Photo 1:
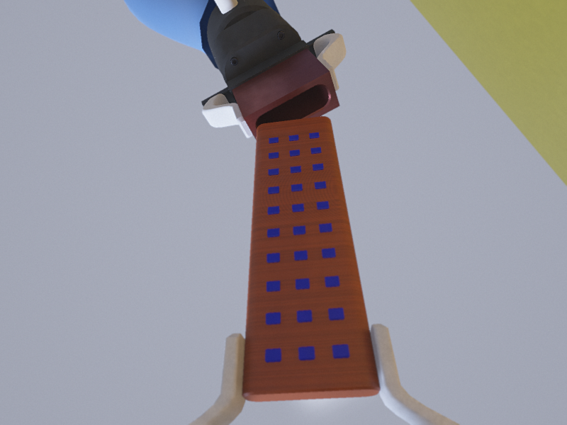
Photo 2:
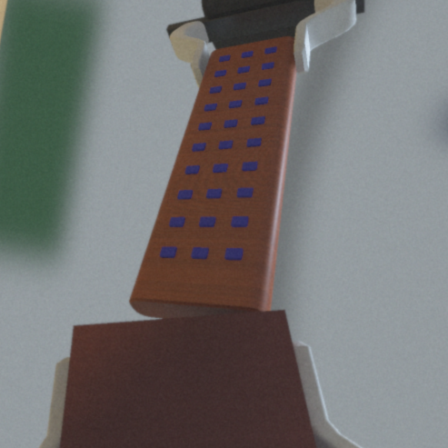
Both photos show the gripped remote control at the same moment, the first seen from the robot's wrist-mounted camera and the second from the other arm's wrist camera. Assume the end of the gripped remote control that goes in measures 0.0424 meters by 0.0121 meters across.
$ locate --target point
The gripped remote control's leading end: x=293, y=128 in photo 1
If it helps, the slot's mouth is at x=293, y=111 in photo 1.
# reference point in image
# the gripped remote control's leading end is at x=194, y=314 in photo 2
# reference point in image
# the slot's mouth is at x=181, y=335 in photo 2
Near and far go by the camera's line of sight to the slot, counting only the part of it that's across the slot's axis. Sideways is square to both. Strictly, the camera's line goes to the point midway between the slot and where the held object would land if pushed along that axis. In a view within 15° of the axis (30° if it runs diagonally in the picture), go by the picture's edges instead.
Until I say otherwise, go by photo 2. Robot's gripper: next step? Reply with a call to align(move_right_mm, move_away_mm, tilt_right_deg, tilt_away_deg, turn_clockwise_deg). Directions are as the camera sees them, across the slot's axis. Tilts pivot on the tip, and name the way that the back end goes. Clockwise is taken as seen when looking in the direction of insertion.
align(-4.2, -4.5, -16, 1, -14)
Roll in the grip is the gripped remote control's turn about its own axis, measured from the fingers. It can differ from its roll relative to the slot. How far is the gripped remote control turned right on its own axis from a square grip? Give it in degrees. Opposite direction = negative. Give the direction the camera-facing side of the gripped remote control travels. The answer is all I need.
0
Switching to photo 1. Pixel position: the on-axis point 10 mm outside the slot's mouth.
x=298, y=120
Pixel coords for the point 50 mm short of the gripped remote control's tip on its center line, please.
x=297, y=192
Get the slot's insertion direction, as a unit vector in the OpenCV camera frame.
[-0.28, -0.67, 0.69]
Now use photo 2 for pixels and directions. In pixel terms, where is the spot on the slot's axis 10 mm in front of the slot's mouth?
x=179, y=301
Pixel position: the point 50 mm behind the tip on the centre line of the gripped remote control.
x=223, y=186
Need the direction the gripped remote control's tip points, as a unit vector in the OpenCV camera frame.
[-0.25, 0.76, -0.60]
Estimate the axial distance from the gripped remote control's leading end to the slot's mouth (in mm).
7.9 mm
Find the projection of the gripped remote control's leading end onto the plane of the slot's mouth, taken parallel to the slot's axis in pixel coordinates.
x=196, y=340
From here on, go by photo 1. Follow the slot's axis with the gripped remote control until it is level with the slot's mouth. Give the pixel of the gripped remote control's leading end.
x=289, y=121
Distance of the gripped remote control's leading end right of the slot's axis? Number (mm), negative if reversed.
-4.6
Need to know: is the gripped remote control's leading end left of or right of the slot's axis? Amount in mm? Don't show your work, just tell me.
Left, 4.6 mm
